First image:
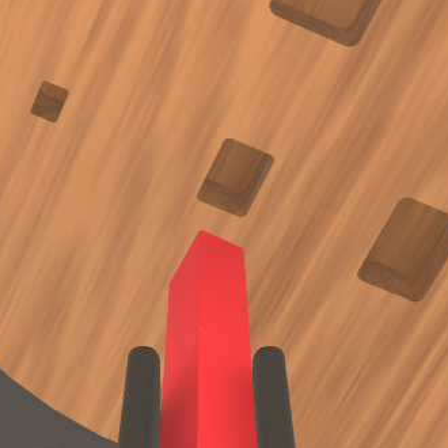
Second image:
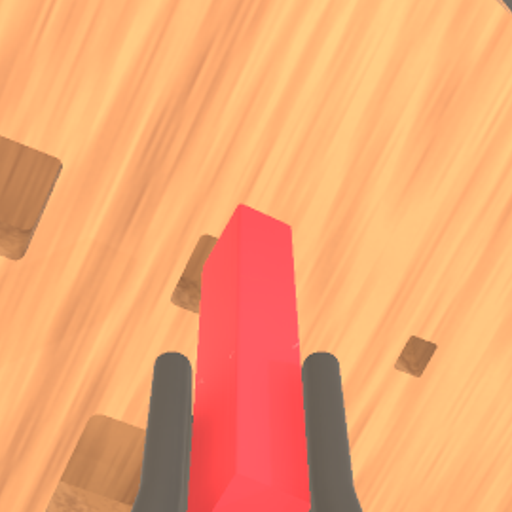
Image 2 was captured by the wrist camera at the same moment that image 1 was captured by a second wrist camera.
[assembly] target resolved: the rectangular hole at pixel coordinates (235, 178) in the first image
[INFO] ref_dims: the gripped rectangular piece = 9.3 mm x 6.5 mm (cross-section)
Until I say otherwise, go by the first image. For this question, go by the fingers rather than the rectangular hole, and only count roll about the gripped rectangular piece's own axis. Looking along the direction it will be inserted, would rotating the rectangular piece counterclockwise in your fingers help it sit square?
Yes

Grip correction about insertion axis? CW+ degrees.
-27°

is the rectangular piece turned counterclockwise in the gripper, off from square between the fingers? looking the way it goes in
no

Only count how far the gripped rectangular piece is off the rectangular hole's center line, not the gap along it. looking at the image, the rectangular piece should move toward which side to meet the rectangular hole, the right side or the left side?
the right side

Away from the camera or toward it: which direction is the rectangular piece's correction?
Toward the camera.

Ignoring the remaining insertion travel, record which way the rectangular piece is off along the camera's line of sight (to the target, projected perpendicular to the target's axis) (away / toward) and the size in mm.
Away, 8.6 mm

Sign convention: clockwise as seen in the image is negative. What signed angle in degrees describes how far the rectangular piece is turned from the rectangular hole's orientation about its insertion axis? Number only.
-3

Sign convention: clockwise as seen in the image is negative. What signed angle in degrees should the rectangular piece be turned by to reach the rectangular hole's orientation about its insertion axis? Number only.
3
